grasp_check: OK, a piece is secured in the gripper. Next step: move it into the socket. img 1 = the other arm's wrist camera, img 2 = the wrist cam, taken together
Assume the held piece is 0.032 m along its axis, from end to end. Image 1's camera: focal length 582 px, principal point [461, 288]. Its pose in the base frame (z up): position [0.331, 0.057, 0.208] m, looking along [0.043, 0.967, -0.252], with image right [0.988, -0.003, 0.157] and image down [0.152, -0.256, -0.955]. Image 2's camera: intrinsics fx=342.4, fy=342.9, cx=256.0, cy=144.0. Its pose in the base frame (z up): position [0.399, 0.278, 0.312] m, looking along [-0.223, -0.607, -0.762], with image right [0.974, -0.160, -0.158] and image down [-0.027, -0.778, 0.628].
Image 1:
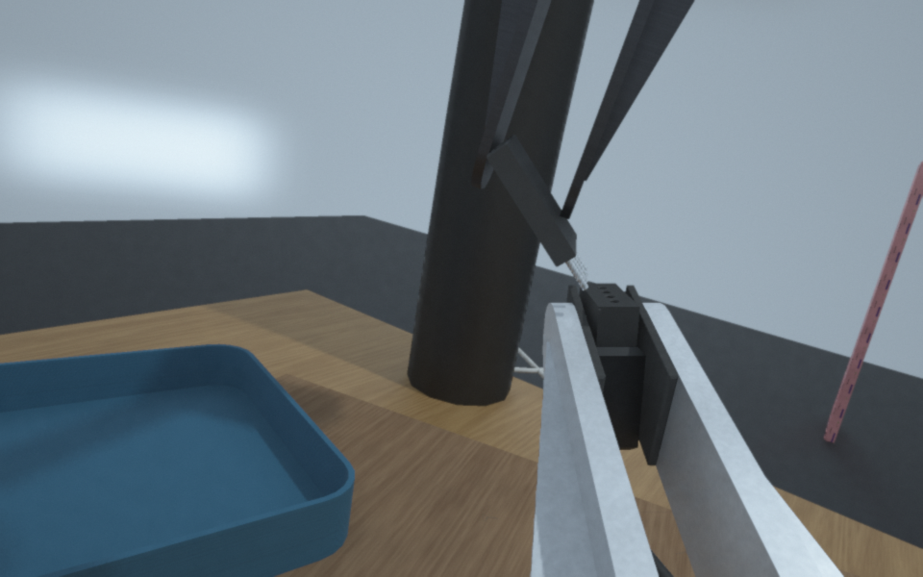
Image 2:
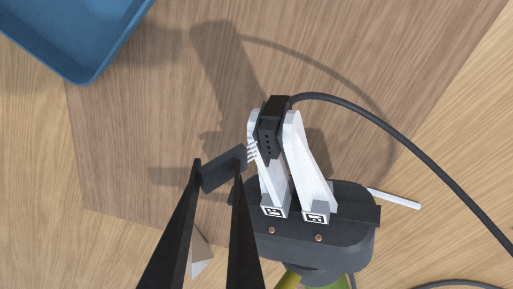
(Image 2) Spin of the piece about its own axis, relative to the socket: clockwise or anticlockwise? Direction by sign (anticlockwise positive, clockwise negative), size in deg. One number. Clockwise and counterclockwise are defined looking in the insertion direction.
-13
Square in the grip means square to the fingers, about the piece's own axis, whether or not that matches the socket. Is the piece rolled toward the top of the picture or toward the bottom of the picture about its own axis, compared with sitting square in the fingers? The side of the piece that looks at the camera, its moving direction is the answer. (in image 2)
Up
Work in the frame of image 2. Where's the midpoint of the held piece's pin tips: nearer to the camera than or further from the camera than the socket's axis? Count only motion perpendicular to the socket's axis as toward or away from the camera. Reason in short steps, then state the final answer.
Image 2: tip at [256, 148], socket at [267, 144]
Image 1: tip at [585, 279], socket at [607, 294]
Let g be the gap along the axis, d the offset away from image 2's camera, and s the offset to the right in image 2
s ≈ -4.2 mm
In image 2 it looks 4.1 mm out along the axis: 0.69 g + 0.73 d + 0.01 s = 4.1
In image 1 it looks 2.7 mm out along the axis: 0.97 g - 0.25 d - 0.06 s = 2.7
Solving: g = 3.2 mm, d = 2.6 mm
Answer: Further
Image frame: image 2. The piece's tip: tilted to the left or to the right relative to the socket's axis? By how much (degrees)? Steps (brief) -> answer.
Tip at [256, 148]
30 mm back along its center line: [205, 179]
If it were straight, that would be at [235, 192]
The difference has a component of 33.4 px to the left
At about 2.25 px/mm, that's 33.4 / 2.25 = 14.8 mm
Its back end leans asin(14.8 / 30) = 30° that way, so its tip points to the right
Answer: Right, 30°
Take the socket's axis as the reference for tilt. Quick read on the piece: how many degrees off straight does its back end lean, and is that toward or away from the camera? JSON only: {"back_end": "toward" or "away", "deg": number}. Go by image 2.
{"back_end": "away", "deg": 16}
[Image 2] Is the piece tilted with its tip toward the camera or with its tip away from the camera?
It's tilted 16° with its tip toward the camera.
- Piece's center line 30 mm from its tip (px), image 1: [507, 155]
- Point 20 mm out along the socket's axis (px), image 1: [614, 197]
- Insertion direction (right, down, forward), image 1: [0.00, 0.97, 0.26]
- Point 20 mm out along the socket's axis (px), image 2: [255, 172]
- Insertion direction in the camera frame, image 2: [0.31, -0.62, 0.72]
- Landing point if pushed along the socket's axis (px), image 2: [258, 144]
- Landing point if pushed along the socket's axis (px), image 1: [584, 294]
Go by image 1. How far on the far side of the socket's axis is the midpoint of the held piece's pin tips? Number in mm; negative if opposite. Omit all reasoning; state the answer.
-1.5
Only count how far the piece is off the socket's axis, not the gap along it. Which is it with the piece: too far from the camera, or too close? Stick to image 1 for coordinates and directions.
Too close to the camera, 1.5 mm.
